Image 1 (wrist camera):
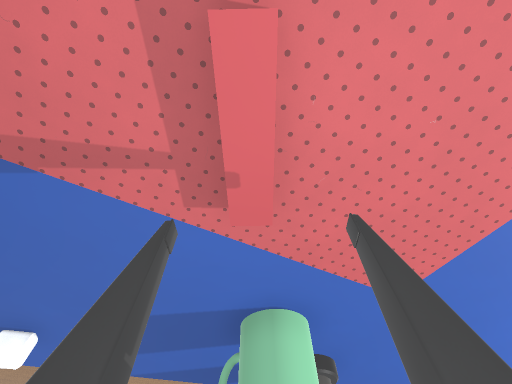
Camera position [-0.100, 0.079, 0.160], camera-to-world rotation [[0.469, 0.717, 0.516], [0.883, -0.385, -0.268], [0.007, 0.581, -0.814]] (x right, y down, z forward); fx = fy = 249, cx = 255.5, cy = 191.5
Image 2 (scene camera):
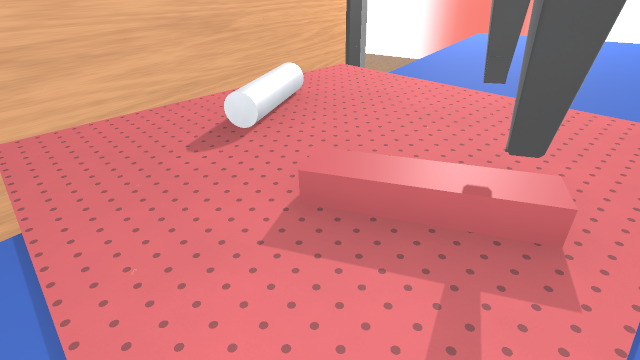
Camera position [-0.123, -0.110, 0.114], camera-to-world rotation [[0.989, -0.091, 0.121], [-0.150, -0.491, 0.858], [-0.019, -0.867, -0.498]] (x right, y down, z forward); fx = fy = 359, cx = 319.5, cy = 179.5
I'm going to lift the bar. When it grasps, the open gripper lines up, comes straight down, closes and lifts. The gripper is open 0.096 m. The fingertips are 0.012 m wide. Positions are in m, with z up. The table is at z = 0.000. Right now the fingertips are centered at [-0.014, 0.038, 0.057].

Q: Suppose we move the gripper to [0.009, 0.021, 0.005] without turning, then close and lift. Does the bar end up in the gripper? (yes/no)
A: yes

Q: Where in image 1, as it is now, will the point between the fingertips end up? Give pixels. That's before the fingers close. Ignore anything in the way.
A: [253, 204]

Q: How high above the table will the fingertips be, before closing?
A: 0.005 m
